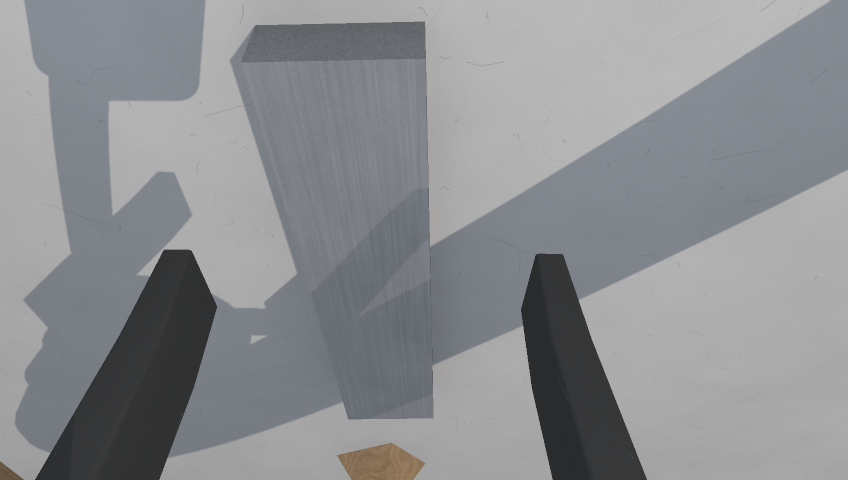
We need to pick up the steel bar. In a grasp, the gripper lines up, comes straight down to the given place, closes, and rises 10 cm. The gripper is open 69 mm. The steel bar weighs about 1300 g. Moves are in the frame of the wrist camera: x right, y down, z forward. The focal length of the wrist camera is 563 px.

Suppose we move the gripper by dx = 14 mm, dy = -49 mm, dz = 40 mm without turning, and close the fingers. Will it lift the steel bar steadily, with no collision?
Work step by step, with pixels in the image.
Open fingertips: [309, 98] and [550, 102]
Their height above the table: 5 mm
Way in: a finger hits the steel bar at [294, 93].
Answer: No.

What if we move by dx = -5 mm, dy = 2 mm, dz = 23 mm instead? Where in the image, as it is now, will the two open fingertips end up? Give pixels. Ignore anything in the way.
[221, 283] and [492, 286]

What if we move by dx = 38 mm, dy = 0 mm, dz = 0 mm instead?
[385, 280] and [706, 284]

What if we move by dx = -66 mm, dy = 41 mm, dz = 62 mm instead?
[76, 394] and [290, 395]

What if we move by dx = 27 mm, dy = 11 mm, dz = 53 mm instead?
[360, 302] and [584, 305]
